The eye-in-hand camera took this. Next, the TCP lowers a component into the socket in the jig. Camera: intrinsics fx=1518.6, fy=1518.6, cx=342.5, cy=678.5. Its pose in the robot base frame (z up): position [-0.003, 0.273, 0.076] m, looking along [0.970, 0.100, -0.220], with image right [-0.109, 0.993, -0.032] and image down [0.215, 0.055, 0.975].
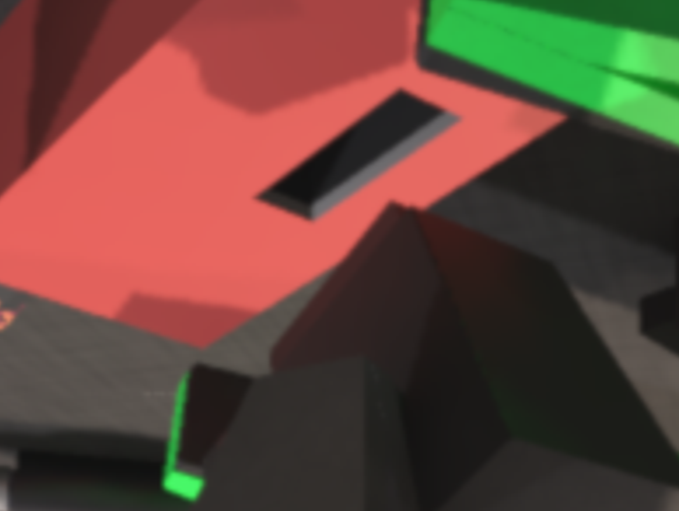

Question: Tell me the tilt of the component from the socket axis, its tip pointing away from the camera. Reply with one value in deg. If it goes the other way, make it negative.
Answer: 17

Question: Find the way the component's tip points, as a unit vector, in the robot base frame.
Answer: [0.31, -0.18, -0.93]

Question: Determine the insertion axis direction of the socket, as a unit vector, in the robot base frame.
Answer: [0.00, 0.00, -1.00]

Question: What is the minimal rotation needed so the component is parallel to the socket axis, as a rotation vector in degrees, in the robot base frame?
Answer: [11, 18, 0]

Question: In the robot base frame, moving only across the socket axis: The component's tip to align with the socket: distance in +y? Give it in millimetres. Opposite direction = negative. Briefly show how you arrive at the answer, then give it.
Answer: Move right ≈ 0.0 mm, along [-0.10, 1.00, 0.00]
Move away from the camera ≈ 0.0 mm, along [1.00, 0.10, 0.00]
y: 0.0 × 1.0 + 0.0 × 0.1 = 0.0 mm
Answer: 0.0

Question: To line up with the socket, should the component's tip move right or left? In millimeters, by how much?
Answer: 0.0 mm
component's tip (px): (348, 284)
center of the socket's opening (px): (352, 160)
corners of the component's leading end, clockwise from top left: (390, 199), (432, 216), (311, 361), (271, 348)
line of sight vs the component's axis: 47°
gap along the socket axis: 9.6 mm
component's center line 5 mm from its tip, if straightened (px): (346, 351)
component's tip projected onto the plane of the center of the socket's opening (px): (352, 160)
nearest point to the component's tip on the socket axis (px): (348, 284)
